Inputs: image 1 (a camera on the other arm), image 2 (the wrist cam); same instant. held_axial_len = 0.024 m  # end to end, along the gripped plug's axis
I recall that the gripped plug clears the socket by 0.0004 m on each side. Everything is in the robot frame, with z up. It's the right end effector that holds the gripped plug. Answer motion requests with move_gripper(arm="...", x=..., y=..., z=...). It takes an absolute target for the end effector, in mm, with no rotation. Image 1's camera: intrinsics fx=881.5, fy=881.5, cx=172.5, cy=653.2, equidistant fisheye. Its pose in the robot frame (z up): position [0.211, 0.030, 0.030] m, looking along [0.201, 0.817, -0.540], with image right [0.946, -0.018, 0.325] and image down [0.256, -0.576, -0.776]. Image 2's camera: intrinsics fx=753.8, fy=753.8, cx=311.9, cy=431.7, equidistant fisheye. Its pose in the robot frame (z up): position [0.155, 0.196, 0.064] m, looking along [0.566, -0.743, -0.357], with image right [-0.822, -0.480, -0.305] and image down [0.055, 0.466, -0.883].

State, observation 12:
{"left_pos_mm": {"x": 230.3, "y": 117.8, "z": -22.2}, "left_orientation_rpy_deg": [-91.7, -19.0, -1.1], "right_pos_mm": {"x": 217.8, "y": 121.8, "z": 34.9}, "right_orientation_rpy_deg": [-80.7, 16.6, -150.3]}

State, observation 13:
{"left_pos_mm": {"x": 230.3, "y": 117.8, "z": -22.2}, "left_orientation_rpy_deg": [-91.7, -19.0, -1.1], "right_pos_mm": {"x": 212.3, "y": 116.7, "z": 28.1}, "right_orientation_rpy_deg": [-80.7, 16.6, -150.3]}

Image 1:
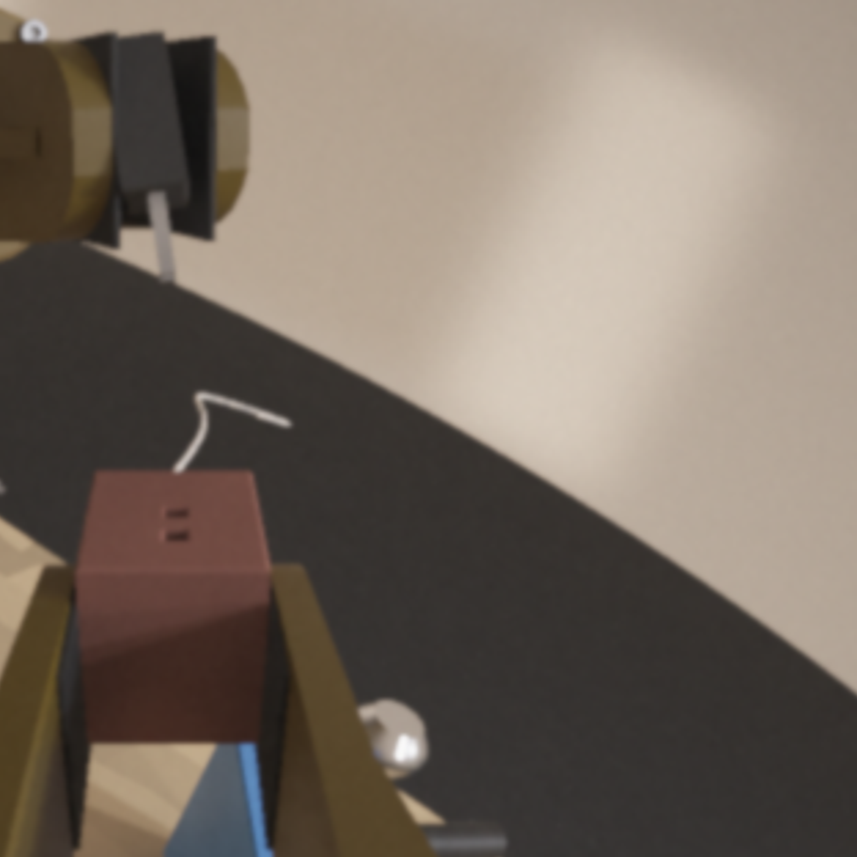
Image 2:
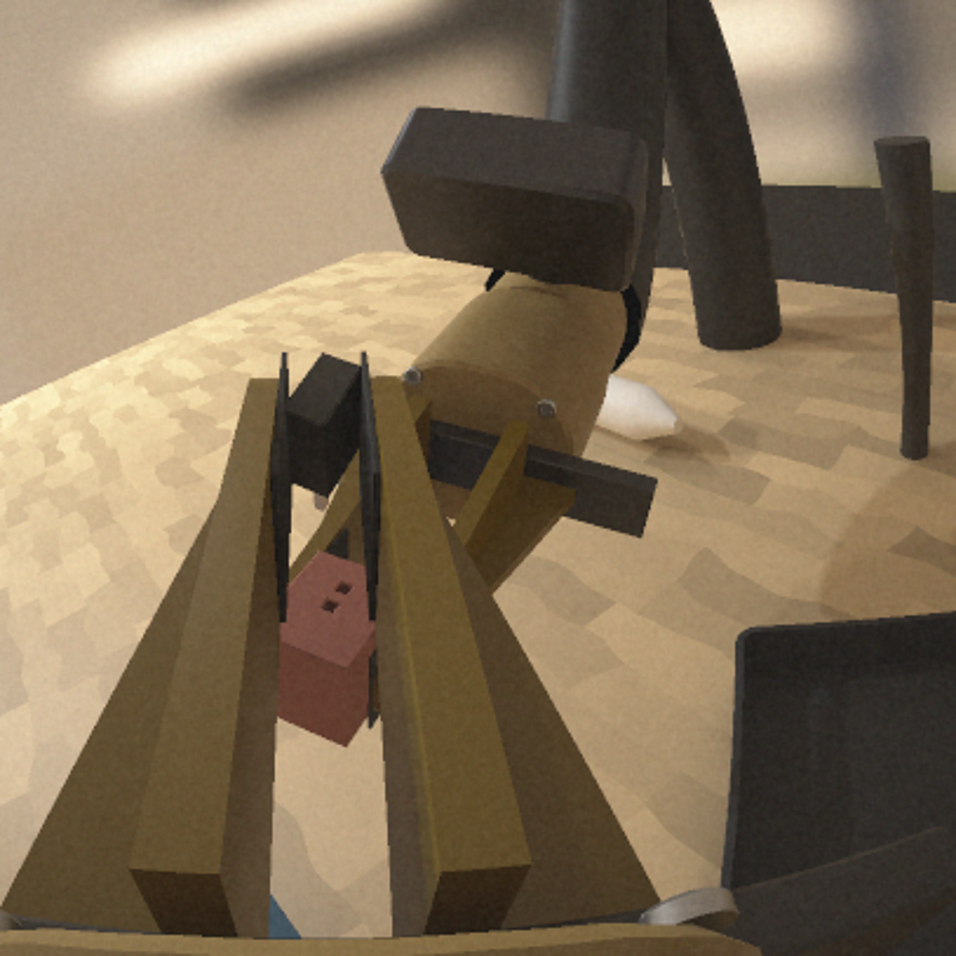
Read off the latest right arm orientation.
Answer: [-80.7, 16.6, -150.3]
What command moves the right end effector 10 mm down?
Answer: move_gripper(arm="right", x=212.3, y=116.7, z=18.1)
